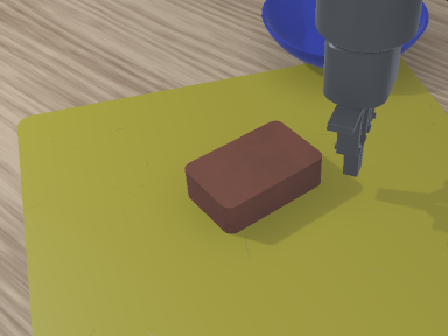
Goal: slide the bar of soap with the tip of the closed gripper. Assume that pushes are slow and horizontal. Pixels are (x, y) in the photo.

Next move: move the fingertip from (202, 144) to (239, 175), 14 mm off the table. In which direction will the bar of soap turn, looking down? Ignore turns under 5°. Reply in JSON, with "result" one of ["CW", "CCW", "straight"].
{"result": "CCW"}
